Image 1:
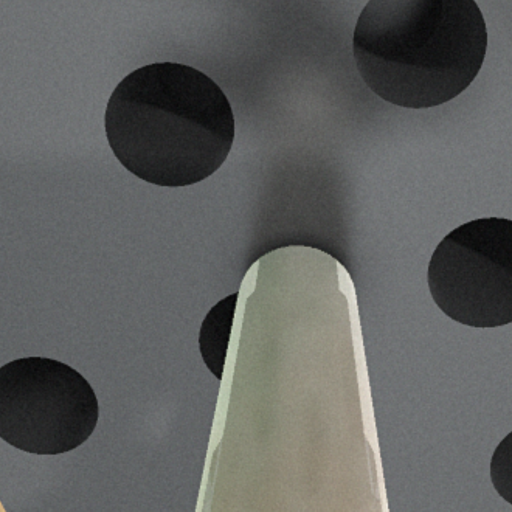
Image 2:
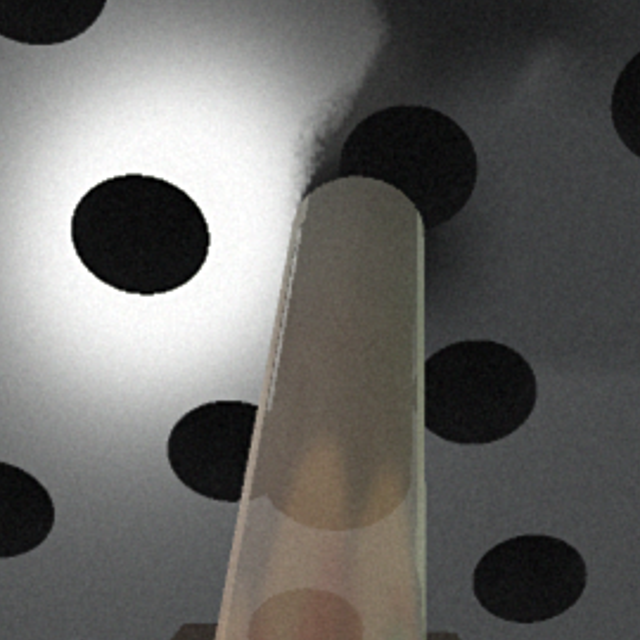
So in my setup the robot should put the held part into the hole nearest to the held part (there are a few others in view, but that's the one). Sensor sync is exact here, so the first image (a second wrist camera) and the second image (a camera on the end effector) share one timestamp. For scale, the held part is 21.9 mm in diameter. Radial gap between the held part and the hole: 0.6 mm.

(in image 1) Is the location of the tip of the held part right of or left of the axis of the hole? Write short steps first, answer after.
Tip at (297, 298), hole at (258, 342)
Gap along the axis ≈ 2.3 mm
Pushed straight in, it lands at (297, 292)
Its miss has a component of 35.2 px right
Scale that way ≈ 5.2 px/mm
Offset = 35.2 / 5.2 = 6.8 mm
Final answer: Right
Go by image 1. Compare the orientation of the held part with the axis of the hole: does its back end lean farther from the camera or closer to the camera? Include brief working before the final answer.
If it were straight, the held part would be seen about 29° from end-on
It's seen about 25° from end-on
Its back end leans 29 - 25 = 4° closer to the camera, so its tip points farther from the camera
Final answer: Closer
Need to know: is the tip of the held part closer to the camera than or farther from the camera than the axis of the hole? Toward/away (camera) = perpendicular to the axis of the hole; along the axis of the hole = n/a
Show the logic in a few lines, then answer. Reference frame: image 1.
Image 1: tip at (297, 298), hole at (258, 342)
Image 2: tip at (358, 231), hole at (408, 169)
Let g be the gap along the axis, d the offset away from image 1's camera, and s the offset to the right in image 1
s ≈ 6.8 mm
In image 1 it looks -8.7 mm out along the axis: 0.53 g + 0.85 d - 0.03 s = -8.7
In image 2 it looks 10.2 mm out along the axis: 0.4 g - 0.9 d - 0.14 s = 10.2
Solving: g = 2.2 mm, d = -11.4 mm
Final answer: Closer
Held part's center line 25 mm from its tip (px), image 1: (295, 367)
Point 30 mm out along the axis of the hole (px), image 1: (245, 446)
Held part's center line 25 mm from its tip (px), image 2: (350, 317)
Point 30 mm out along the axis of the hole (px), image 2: (409, 254)
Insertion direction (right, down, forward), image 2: [-0.07, -0.42, 0.91]
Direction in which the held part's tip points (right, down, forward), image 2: [-0.06, -0.48, 0.87]
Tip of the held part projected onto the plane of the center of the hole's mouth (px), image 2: (358, 225)
